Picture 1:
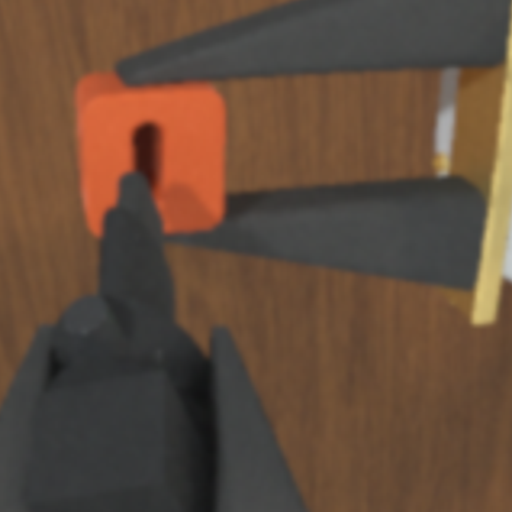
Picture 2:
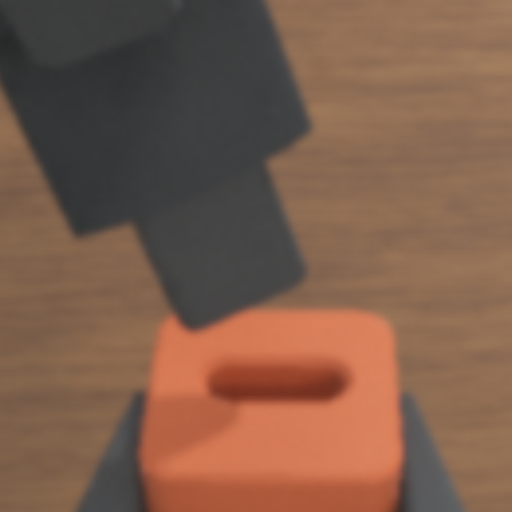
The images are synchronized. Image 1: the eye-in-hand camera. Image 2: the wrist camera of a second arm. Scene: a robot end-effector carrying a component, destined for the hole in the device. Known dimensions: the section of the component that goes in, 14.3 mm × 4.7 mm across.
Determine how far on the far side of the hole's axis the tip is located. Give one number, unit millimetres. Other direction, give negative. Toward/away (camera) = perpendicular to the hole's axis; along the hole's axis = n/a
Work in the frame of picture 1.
2.1
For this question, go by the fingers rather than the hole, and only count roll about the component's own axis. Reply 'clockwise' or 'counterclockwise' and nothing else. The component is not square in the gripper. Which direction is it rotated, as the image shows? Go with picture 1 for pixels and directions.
counterclockwise
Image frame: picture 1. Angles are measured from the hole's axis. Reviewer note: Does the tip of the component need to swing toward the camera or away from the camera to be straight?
The tip needs to swing 16° away from the camera.
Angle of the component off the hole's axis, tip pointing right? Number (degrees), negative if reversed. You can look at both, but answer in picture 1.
15
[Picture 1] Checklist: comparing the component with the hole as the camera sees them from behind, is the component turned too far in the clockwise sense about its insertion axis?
No
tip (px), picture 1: x=141, y=201
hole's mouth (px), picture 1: x=149, y=165
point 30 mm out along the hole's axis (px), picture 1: x=180, y=236
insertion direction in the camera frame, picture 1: [-0.19, -0.47, 0.86]
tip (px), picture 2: x=244, y=300
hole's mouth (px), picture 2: x=275, y=378
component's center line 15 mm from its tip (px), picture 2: x=189, y=173
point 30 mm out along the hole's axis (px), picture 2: x=273, y=135
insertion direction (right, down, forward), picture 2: [-0.02, 0.72, 0.69]
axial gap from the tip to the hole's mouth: 8.5 mm
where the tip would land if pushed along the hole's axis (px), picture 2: x=247, y=360
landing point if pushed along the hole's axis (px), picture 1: x=134, y=183
